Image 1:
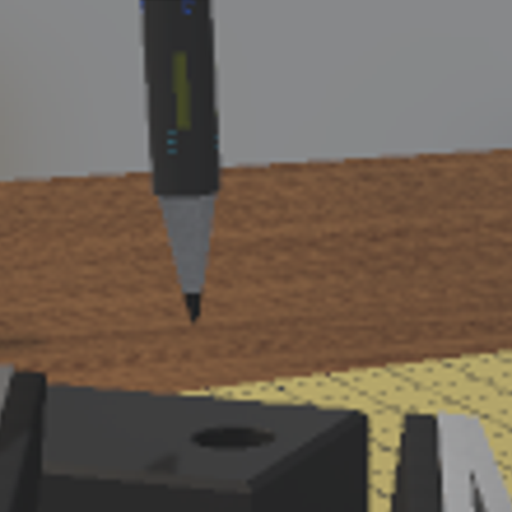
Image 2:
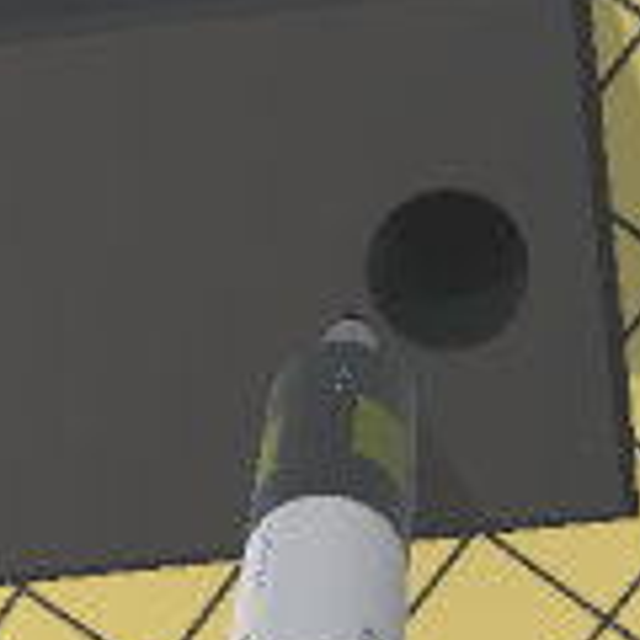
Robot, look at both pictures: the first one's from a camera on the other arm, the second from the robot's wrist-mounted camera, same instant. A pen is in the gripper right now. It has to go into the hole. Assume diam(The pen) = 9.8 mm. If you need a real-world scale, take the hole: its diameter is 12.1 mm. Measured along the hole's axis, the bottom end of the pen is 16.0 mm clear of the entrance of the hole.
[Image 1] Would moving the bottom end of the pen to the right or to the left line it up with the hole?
Right
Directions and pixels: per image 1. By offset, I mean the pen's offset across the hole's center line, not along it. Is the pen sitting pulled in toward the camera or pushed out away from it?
Pushed out away from the camera, 4 mm.
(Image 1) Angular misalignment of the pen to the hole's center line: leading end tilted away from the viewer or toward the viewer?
Away
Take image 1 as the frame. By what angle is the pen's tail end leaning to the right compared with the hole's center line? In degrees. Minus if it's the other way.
-1
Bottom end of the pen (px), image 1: (194, 323)
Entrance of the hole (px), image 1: (234, 437)
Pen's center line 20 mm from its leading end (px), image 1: (186, 186)
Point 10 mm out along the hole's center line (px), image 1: (231, 369)
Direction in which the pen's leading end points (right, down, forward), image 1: [0.03, 0.94, 0.33]
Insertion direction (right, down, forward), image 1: [0.01, 0.96, 0.28]
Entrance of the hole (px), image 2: (450, 272)
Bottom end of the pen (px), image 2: (352, 317)
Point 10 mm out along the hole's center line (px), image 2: (447, 307)
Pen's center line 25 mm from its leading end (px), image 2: (339, 441)
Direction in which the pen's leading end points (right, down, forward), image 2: [-0.01, -0.50, 0.87]
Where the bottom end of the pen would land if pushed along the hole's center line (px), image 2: (363, 261)
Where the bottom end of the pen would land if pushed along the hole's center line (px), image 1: (198, 430)
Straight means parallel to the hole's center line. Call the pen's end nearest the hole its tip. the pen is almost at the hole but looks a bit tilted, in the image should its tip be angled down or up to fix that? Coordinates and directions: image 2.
its tip should be angled down.
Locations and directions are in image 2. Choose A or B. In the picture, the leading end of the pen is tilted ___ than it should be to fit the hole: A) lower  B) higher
B
